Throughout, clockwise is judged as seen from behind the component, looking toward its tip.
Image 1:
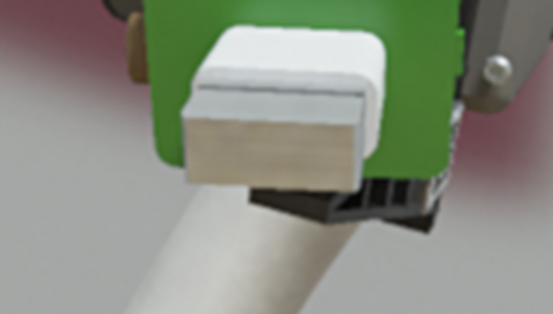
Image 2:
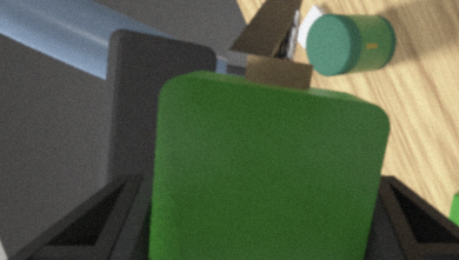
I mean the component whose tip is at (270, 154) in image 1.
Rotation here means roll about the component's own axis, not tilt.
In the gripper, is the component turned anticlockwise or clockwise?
clockwise

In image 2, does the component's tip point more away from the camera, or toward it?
away

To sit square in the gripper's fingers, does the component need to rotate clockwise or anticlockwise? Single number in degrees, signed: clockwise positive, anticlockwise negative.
-7
